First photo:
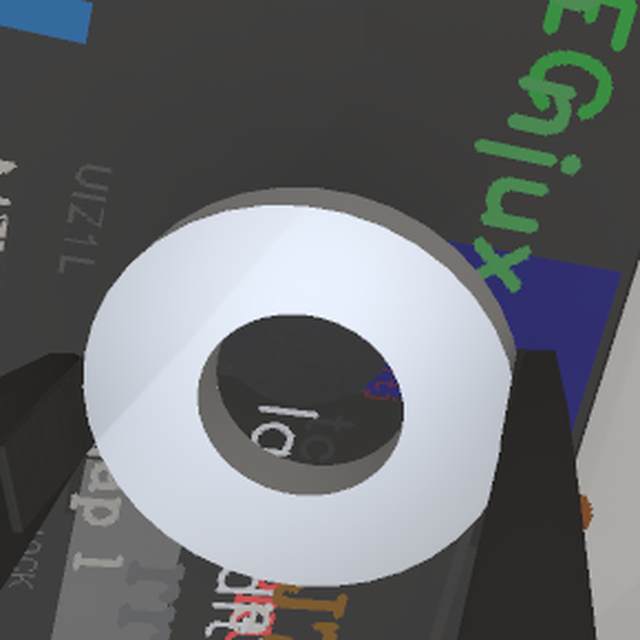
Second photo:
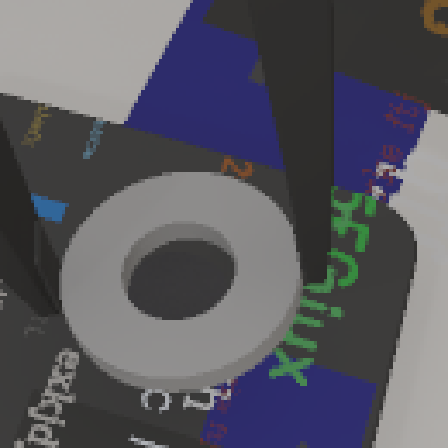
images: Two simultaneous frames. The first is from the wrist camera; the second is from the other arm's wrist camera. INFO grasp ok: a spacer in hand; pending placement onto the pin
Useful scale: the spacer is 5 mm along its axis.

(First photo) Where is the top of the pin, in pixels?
[311, 326]
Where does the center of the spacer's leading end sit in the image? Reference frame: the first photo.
[315, 380]
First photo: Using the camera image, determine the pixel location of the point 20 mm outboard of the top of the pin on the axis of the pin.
[315, 428]
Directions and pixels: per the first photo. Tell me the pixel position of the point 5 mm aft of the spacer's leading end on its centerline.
[301, 406]
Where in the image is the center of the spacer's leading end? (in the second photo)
[183, 286]
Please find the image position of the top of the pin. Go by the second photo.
[179, 295]
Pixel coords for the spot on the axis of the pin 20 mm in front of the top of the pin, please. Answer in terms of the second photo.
[191, 229]
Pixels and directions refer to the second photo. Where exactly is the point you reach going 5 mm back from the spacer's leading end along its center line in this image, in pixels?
[178, 270]
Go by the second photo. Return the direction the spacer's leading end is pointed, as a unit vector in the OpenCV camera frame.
[0.29, 0.42, 0.86]
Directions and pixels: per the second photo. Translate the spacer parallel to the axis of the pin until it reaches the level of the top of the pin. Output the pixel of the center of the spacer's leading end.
[179, 307]
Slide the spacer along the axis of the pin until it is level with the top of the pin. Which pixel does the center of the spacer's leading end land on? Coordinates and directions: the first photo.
[313, 348]
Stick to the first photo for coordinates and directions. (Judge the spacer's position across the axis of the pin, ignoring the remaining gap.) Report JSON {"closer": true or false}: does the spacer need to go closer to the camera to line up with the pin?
{"closer": true}
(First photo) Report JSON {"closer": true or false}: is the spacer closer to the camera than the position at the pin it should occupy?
{"closer": false}
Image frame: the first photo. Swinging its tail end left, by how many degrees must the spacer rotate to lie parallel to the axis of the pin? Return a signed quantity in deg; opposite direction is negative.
-16
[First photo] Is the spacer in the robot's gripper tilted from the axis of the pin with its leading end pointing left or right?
right
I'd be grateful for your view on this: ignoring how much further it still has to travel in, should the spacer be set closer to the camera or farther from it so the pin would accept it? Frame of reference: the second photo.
farther
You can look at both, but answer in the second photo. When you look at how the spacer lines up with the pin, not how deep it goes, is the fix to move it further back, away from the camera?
Yes
